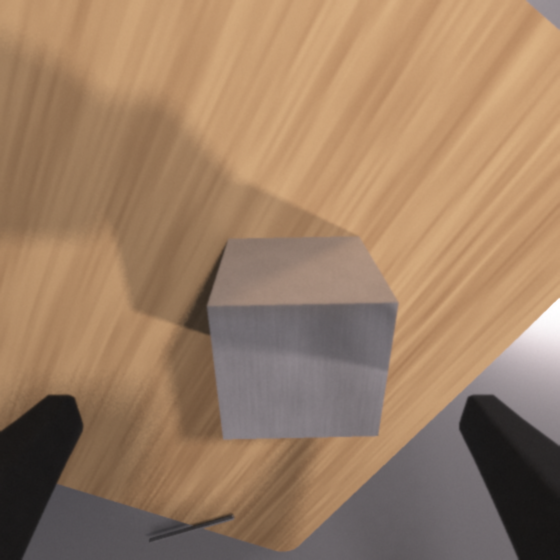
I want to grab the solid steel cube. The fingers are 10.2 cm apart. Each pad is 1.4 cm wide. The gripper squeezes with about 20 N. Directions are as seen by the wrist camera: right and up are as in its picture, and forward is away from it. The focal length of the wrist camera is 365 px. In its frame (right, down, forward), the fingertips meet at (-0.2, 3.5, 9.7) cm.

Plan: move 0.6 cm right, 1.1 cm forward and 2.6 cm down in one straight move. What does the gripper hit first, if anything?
Nothing

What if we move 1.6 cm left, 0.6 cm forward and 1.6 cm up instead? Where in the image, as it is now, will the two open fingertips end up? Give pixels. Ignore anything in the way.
(35, 347) and (397, 347)

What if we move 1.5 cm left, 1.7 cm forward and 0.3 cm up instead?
(60, 383) and (388, 383)

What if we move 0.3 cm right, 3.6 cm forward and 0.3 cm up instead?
(143, 366) and (422, 366)

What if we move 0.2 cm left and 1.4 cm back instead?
(36, 433) and (484, 432)

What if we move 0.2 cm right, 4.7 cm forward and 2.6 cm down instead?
(151, 433) and (409, 432)

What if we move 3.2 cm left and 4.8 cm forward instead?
(63, 367) and (321, 368)

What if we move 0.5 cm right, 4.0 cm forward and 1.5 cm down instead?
(152, 412) and (423, 411)
